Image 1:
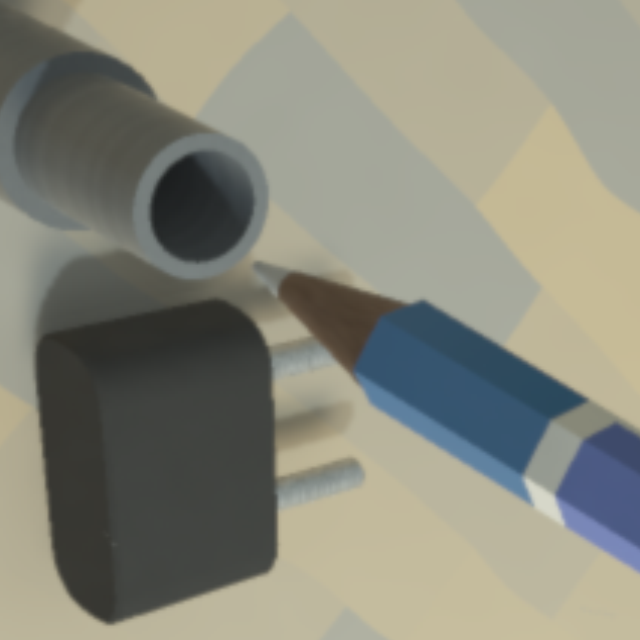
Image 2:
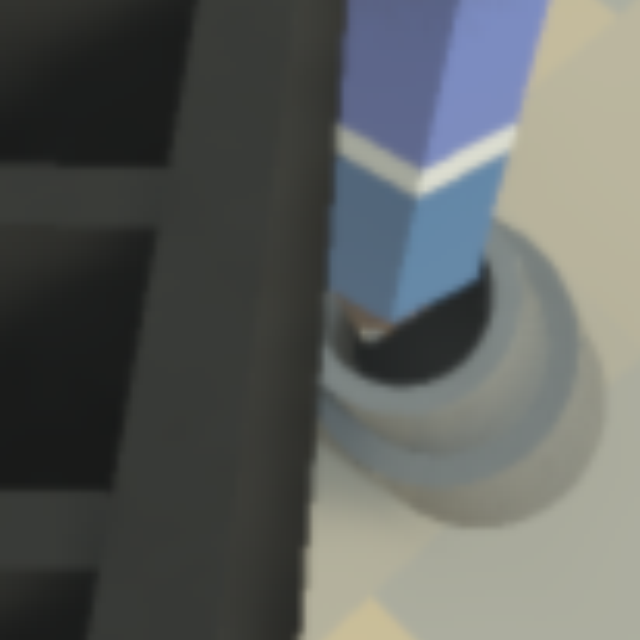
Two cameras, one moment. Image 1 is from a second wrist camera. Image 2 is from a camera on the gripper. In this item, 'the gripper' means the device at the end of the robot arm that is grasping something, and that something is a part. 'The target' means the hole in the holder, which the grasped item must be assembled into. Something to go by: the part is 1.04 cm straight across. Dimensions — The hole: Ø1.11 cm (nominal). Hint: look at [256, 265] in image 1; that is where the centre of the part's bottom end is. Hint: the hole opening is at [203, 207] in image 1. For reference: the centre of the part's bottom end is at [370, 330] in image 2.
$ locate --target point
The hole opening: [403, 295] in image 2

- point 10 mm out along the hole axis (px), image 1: [264, 240]
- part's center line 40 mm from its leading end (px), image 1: [603, 478]
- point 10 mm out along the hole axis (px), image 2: [383, 268]
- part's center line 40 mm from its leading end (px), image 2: [423, 61]
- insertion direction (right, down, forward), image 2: [0.15, 0.28, 0.95]
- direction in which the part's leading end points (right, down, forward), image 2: [-0.04, 0.45, 0.89]
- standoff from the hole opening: 15.2 mm
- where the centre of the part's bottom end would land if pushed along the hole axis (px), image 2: [400, 367]
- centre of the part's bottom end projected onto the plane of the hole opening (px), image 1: [161, 213]
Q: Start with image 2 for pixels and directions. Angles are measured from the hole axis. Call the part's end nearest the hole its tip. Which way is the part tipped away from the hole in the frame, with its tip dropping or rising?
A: dropping
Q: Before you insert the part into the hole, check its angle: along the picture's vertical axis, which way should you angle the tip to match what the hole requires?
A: Up
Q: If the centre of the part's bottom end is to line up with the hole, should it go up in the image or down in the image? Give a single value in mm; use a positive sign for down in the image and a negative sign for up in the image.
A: -4.3
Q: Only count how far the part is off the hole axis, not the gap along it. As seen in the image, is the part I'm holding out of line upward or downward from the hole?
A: downward
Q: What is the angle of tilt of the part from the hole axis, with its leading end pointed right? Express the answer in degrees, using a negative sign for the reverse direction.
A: -11
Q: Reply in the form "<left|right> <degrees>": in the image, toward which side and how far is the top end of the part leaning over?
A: right 11
